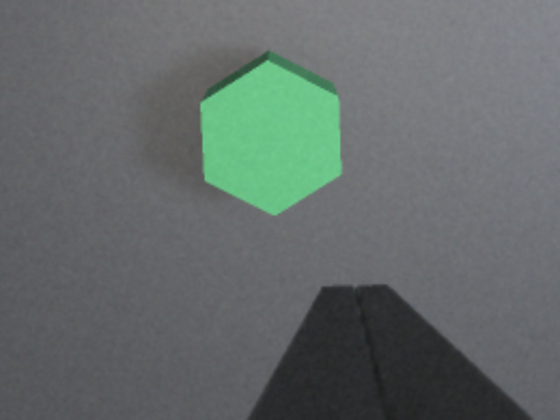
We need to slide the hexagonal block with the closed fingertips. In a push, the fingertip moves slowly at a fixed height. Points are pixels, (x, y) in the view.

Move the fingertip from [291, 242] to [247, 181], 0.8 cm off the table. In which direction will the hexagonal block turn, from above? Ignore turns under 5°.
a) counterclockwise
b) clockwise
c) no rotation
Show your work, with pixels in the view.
In the view, it goes mostly up.
The center of mass is at [271, 130].
The push's line passes left of the center of mass.
Pushing up, left of the center of mass, turns it clockwise.
Answer: b
